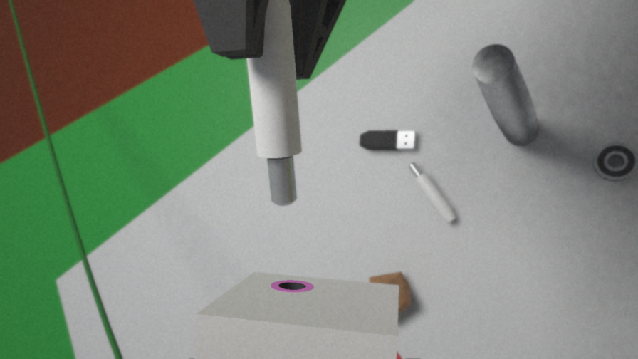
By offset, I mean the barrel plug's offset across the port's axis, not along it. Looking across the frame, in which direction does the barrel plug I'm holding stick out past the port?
To the left.
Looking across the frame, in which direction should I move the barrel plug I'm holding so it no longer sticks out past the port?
To the right.
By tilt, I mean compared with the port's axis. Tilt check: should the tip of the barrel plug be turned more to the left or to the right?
left
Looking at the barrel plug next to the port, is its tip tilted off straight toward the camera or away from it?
Its tip is tilted off away from the camera.
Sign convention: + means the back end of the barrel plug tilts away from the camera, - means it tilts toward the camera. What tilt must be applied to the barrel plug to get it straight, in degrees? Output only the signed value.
+14
